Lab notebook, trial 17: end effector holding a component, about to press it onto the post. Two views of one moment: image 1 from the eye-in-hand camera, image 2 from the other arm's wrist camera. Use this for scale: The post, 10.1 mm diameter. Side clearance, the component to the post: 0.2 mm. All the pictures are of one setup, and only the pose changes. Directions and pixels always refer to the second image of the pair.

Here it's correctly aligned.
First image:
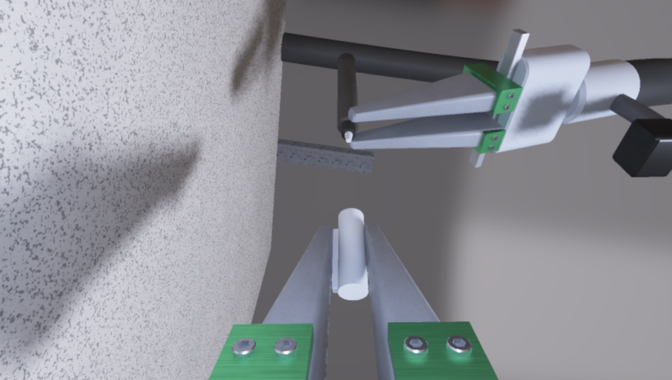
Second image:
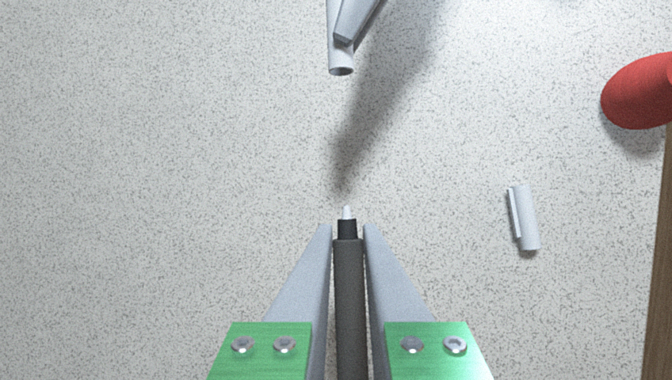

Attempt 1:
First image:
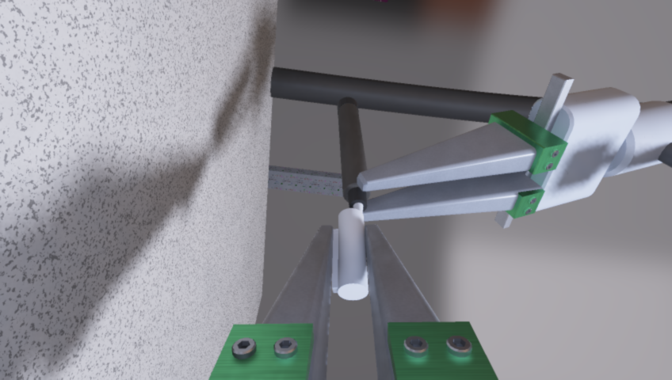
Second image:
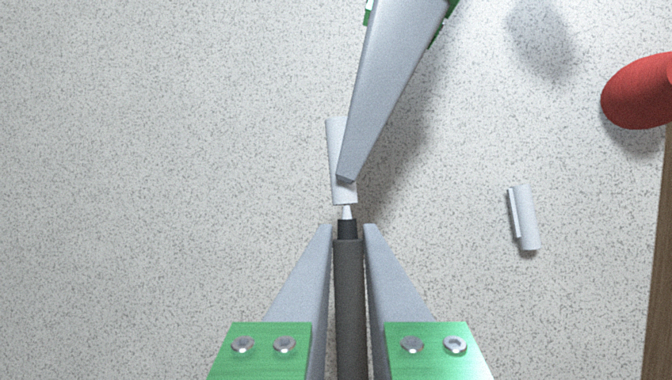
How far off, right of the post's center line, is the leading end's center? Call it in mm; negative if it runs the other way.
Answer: -0.6
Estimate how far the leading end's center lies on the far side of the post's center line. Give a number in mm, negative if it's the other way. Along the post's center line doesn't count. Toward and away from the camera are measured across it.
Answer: 4.0
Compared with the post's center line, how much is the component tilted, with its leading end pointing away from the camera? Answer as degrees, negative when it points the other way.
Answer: -1.9
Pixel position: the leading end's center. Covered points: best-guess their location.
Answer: (345, 204)
